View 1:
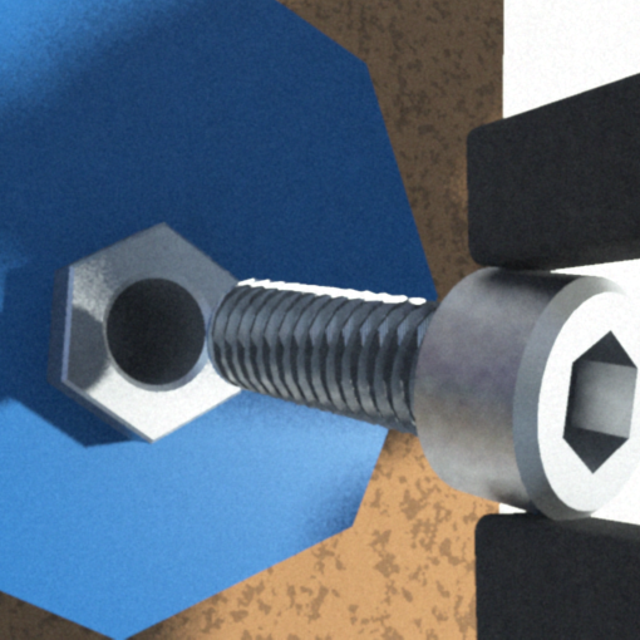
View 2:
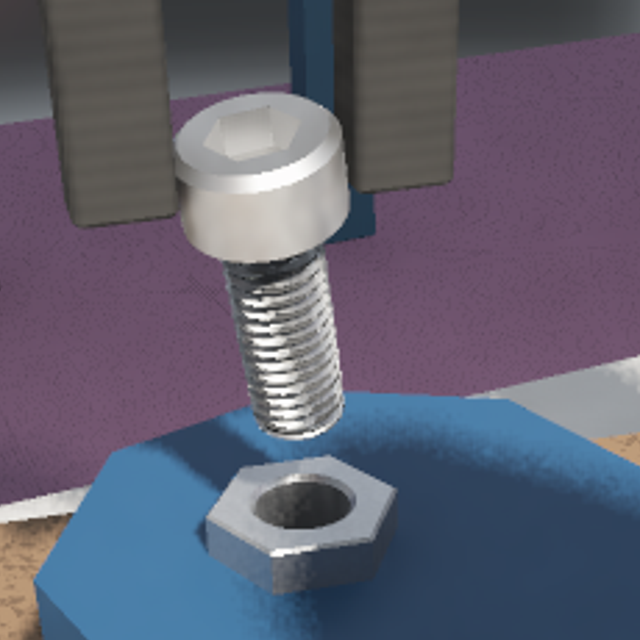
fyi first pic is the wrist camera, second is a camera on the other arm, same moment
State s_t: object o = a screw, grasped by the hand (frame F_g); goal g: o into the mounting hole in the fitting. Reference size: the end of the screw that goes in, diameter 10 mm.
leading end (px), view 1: [246, 333]
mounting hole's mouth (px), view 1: [159, 330]
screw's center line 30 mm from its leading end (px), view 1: [551, 392]
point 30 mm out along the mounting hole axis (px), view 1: [319, 313]
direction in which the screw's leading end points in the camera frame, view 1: [-0.60, -0.07, 0.80]
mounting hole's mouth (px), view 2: [302, 500]
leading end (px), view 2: [299, 410]
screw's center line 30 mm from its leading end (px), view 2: [258, 166]
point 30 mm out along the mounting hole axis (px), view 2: [292, 249]
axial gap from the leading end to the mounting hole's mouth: 13.1 mm
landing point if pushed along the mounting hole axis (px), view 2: [303, 514]
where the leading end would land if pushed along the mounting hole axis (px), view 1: [186, 338]
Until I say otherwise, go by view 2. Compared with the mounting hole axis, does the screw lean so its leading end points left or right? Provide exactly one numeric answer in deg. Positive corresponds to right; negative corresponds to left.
5
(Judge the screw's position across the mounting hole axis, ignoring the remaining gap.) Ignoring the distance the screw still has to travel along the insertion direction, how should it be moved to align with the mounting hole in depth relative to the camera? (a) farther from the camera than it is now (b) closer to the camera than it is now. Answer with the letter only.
a
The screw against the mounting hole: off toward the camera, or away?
toward the camera
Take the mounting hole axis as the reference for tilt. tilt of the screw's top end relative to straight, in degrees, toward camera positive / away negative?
+15°
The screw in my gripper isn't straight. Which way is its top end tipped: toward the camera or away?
Toward the camera.
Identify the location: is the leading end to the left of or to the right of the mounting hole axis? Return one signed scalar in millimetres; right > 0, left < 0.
0.0
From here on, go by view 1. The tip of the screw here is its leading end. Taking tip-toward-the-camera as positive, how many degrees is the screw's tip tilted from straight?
13 degrees
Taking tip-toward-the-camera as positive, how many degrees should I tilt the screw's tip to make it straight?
-13 degrees
